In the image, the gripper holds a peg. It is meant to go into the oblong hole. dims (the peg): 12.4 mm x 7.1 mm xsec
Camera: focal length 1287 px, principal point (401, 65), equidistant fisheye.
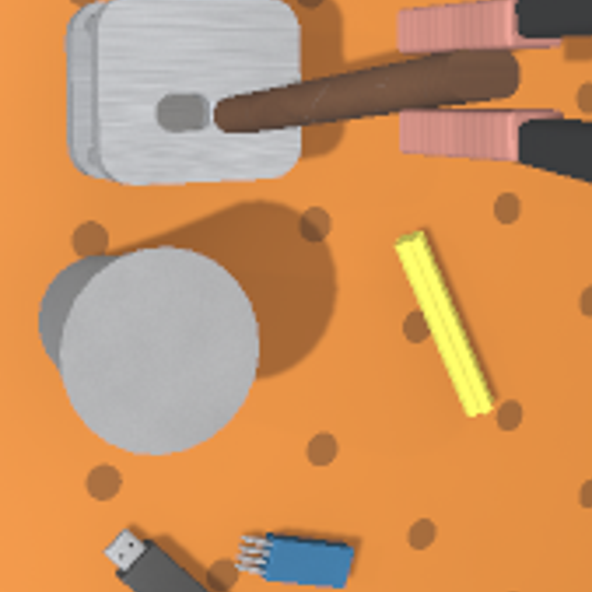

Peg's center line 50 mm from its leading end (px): (364, 94)
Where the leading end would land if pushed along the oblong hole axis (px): (185, 112)
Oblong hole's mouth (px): (186, 112)
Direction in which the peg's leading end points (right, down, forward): [-0.50, 0.10, 0.86]
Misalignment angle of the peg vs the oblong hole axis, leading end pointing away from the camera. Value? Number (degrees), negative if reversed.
1
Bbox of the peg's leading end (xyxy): [213, 96, 271, 133]
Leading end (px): (242, 114)
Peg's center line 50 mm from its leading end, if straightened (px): (367, 118)
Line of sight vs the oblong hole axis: 21°
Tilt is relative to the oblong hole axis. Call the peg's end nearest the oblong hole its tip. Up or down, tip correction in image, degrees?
Up 5°
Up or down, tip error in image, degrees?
Down 5°
